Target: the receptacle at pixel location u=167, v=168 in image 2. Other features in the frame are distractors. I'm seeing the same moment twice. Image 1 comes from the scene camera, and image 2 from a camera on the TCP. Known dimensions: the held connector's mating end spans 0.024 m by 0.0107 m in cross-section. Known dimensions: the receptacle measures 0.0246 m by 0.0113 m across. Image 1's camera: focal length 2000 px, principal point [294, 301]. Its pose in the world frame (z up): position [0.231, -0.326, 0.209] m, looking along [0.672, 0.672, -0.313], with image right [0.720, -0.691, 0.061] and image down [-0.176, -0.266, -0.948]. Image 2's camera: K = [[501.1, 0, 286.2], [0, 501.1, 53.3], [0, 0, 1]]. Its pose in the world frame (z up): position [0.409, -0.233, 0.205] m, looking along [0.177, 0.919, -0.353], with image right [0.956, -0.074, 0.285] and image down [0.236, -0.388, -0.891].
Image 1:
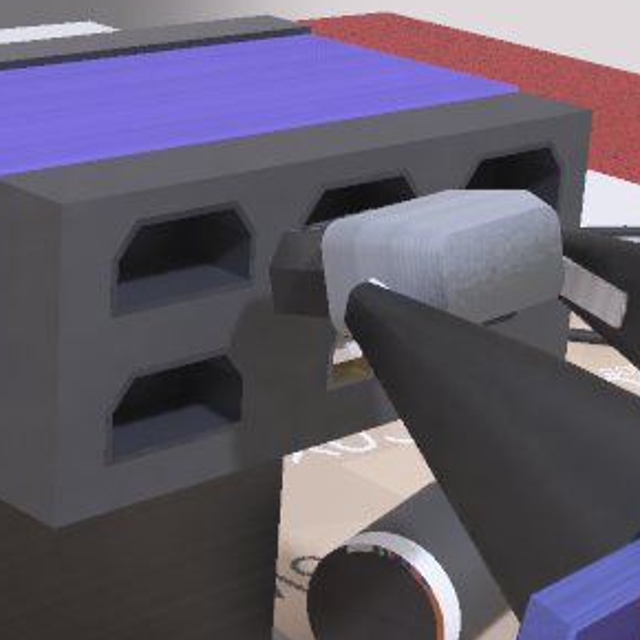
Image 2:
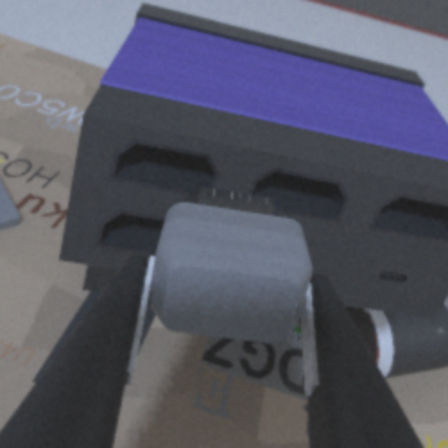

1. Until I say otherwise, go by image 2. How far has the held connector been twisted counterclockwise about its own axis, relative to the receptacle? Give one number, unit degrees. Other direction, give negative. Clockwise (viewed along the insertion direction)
+3

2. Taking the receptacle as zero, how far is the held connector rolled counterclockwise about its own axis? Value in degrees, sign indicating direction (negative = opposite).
+3

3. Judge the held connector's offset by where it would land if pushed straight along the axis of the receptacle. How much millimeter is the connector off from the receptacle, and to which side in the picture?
16.9 mm to the right

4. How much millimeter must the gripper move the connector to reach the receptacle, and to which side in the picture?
16.9 mm to the left

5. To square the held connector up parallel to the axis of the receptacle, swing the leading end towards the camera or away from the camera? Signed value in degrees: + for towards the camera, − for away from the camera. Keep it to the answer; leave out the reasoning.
+13

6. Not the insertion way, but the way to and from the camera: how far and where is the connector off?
1.9 mm too far from the camera
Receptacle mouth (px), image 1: [186, 256]
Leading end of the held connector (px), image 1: [331, 257]
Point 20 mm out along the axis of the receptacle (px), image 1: [284, 293]
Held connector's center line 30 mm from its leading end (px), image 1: [487, 265]
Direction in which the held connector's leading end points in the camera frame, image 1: [-0.66, -0.05, 0.75]
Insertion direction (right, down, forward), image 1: [-0.69, -0.27, 0.67]
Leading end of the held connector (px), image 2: [231, 212]
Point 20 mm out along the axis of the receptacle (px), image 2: [153, 224]
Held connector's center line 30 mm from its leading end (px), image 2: [231, 293]
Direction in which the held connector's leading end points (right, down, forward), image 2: [-0.11, -0.17, 0.98]
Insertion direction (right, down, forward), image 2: [-0.07, -0.39, 0.92]
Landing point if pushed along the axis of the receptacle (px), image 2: [232, 181]
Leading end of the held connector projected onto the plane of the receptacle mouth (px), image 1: [274, 237]
